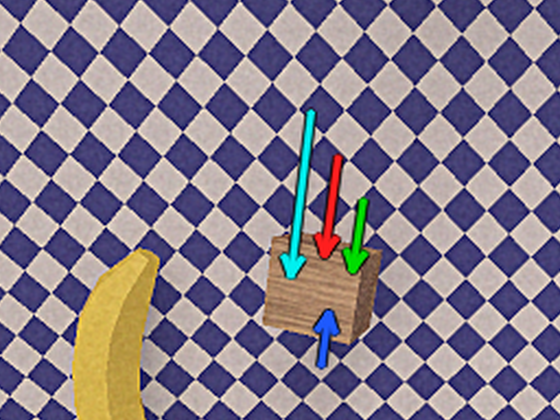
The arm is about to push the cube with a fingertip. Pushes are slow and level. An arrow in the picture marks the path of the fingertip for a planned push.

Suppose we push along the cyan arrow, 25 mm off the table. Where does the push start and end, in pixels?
From (311, 112) to (290, 275)

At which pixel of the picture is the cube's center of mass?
(325, 286)

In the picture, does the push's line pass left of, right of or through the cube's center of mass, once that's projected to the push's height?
Left of it

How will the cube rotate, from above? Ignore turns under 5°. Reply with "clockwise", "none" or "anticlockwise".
anticlockwise
